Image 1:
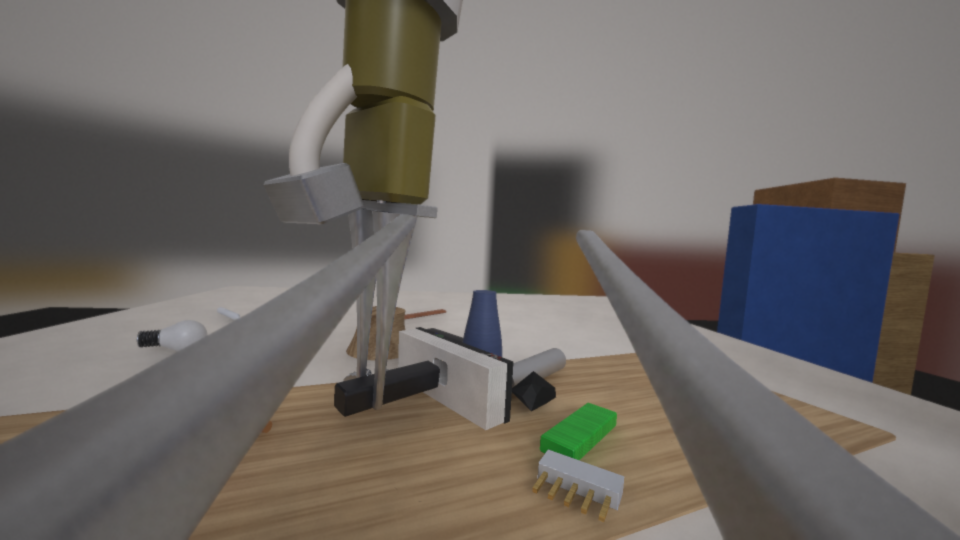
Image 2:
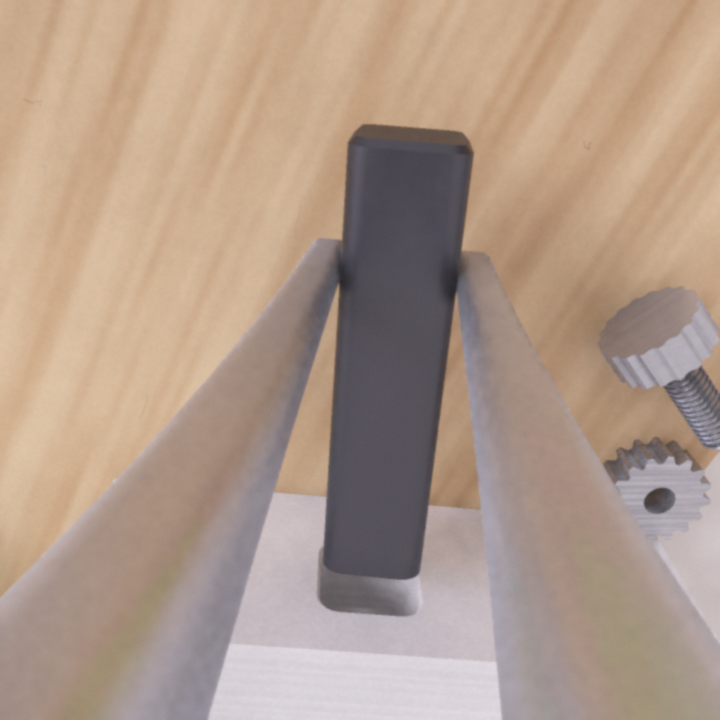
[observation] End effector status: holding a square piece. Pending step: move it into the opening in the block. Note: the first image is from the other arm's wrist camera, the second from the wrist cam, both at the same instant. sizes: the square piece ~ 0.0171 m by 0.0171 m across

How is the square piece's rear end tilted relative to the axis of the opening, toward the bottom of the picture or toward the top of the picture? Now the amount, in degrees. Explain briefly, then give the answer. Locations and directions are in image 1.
Tip at (433, 373)
50 mm back along its center line: (372, 390)
If it were straight, that would be at (371, 389)
The difference has a component of 1.4 px toward the bottom of the picture
At about 1.55 px/mm, that's 1.4 / 1.55 = 0.9 mm
Its rear end leans asin(0.9 / 50) = 1° that way, so its tip points toward the top of the picture
So: Down, 1 degree
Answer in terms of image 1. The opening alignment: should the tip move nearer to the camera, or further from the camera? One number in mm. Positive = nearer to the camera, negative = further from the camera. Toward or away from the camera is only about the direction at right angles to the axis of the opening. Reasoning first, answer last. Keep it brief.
Image 1: tip at (433, 373), opening at (439, 371)
Image 2: tip at (372, 548), opening at (369, 576)
Let g be the gap along the axis, d the offset away from image 1's camera, and s the offset downward in image 1
s ≈ 0.1 mm
In image 1 it looks 5.3 mm out along the axis: 0.83 g + 0.56 d = 5.3
In image 2 it looks -0.1 mm across the axis (right is positive): 0.84 d - 0.54 s = -0.1
Solving: g = 6.4 mm, d = -0.1 mm
So: -0.1
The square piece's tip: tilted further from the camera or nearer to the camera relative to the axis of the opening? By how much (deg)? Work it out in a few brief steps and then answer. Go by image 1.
Tip at (433, 373)
50 mm back along its center line: (372, 390)
If it were straight, that would be at (371, 389)
The difference has a component of 1.3 px nearer to the camera
At about 0.65 px/mm, that's 1.3 / 0.65 = 2.0 mm
Its rear end leans asin(2.0 / 50) = 2° that way, so its tip points further from the camera
So: Further, 2 degrees
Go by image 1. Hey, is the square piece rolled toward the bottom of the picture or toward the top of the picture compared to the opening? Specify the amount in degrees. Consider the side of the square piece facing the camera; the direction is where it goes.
Down, 5 degrees
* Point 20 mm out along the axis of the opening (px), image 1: (417, 377)
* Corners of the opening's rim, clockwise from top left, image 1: (433, 357), (447, 363), (446, 386), (432, 379)
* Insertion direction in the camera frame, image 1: [0.74, -0.03, 0.67]
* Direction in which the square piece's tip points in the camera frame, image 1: [0.71, -0.04, 0.70]
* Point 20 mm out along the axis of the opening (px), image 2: (382, 486)
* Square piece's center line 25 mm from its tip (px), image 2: (384, 428)
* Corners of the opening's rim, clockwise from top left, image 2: (321, 542), (413, 549), (421, 615), (319, 608)
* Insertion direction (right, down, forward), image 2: [-0.11, 0.90, 0.41]
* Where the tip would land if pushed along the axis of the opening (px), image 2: (368, 576)
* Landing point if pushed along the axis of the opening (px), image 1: (439, 371)
